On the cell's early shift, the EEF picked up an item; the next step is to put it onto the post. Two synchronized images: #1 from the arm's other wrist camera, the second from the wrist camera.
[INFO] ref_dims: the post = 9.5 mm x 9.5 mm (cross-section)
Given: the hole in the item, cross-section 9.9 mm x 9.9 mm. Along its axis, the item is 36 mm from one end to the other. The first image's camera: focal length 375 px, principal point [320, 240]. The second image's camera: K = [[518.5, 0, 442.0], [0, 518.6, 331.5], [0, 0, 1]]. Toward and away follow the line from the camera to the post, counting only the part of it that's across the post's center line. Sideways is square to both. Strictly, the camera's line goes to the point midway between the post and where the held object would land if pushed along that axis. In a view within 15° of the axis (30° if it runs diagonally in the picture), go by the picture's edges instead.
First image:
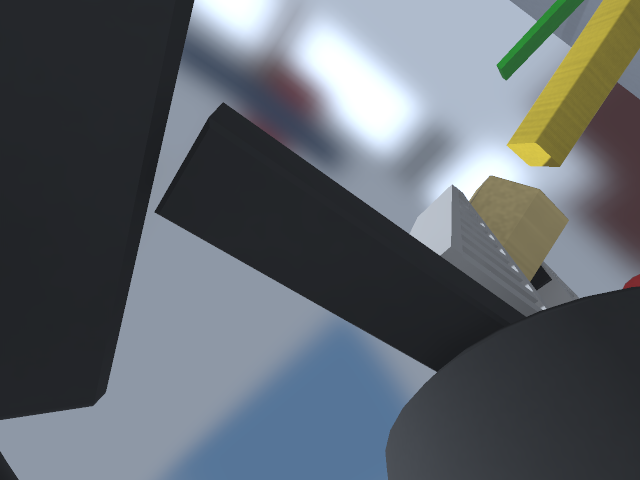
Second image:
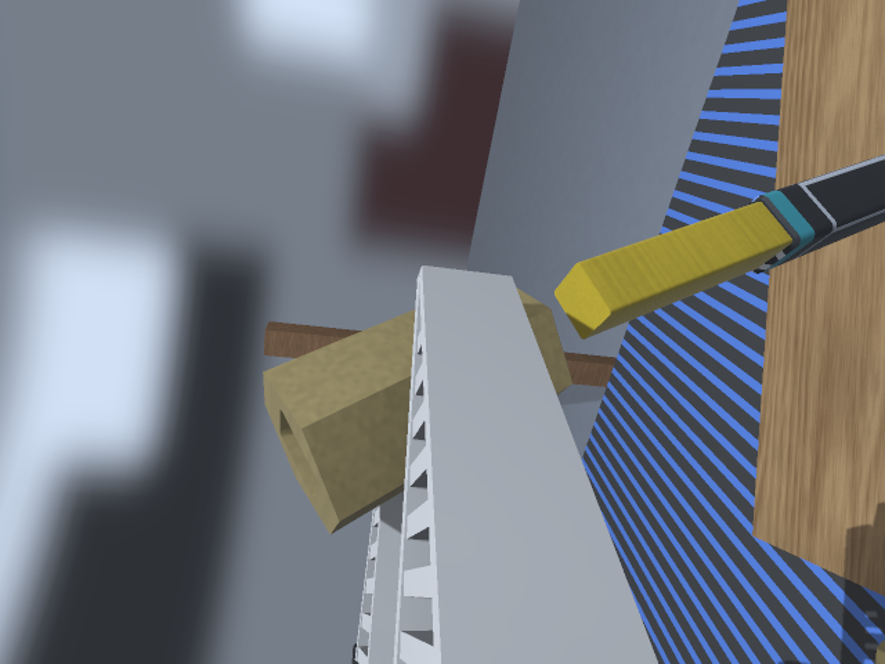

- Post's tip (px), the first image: [532, 155]
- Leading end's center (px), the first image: [519, 203]
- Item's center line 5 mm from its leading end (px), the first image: [508, 220]
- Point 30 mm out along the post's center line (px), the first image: [462, 260]
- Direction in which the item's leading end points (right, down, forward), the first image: [0.57, -0.82, 0.08]
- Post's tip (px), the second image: [580, 302]
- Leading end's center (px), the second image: [519, 343]
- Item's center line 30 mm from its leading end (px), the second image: [341, 433]
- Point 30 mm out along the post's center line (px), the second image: [407, 366]
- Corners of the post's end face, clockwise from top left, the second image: [578, 260], [612, 313], [582, 341], [553, 292]
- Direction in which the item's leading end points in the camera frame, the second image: [0.81, -0.37, 0.46]
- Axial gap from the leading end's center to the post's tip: 11.4 mm
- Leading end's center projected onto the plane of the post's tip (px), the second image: [578, 320]
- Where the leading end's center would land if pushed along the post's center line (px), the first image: [546, 162]
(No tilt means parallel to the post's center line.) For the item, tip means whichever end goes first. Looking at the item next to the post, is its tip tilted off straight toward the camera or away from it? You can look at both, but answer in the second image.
Its tip is tilted off away from the camera.
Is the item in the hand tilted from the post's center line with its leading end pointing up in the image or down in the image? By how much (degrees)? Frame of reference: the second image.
Up, 5°
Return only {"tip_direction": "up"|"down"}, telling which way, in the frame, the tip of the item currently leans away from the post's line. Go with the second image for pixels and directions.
{"tip_direction": "up"}
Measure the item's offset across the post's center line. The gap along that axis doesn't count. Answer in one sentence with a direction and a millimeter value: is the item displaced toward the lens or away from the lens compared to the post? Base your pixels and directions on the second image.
It is displaced 2.3 mm away from the lens.
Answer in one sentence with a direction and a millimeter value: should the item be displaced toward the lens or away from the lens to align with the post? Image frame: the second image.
It should be displaced 2.3 mm toward the lens.
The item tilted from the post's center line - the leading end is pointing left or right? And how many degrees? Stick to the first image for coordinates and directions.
Left, 1°
